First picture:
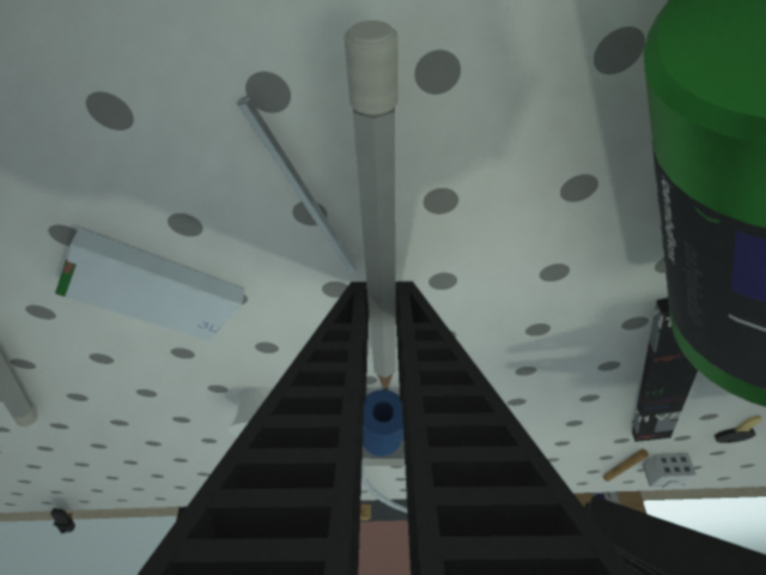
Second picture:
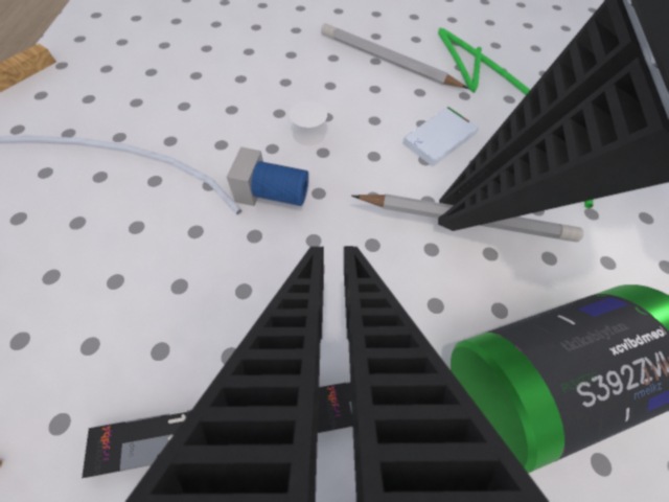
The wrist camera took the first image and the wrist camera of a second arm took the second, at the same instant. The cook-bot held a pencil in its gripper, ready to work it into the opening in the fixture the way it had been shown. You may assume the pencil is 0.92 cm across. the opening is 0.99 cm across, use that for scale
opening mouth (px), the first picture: [383, 411]
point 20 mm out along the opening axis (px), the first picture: [384, 394]
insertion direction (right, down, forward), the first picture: [-0.04, 0.59, 0.81]
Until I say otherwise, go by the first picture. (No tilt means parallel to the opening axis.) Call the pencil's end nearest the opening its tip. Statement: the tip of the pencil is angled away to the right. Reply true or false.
true
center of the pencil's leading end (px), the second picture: [351, 195]
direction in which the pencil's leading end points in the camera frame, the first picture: [0.02, 0.61, 0.79]
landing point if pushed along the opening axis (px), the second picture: [304, 186]
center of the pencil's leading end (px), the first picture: [385, 390]
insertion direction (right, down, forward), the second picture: [-0.98, -0.21, 0.07]
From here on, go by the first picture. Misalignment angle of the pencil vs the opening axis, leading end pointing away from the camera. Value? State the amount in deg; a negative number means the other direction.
-1
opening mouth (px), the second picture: [304, 188]
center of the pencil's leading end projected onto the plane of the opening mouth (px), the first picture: [383, 416]
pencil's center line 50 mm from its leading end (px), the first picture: [382, 320]
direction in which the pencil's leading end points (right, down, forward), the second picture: [-0.98, -0.17, 0.02]
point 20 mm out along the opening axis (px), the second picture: [336, 195]
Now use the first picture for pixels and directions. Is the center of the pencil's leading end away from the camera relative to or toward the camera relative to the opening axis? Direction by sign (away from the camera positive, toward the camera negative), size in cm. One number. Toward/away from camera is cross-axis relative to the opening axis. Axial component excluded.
-0.22
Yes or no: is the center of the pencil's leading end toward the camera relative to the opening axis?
yes
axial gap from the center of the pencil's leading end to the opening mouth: 2.88 cm
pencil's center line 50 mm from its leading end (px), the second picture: [433, 209]
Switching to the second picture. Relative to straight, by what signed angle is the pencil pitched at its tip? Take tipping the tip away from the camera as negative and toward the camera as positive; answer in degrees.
+3°
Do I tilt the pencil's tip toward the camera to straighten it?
No.
